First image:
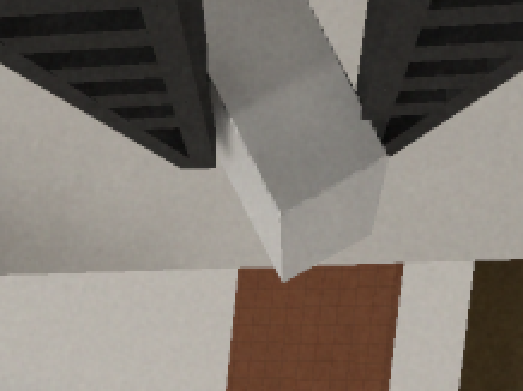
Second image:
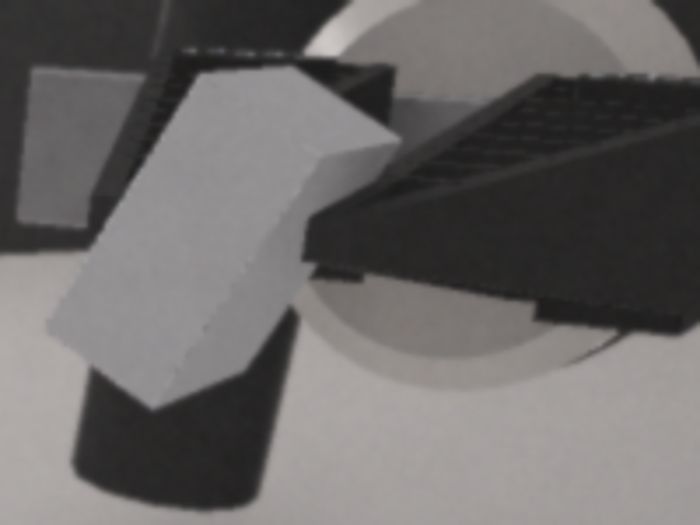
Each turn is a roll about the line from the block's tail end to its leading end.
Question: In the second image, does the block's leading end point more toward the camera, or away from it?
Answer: toward
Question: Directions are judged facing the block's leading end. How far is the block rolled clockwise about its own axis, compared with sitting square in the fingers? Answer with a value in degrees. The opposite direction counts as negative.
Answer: 27
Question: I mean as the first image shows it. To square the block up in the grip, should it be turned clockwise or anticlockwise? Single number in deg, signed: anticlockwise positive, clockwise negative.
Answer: -27
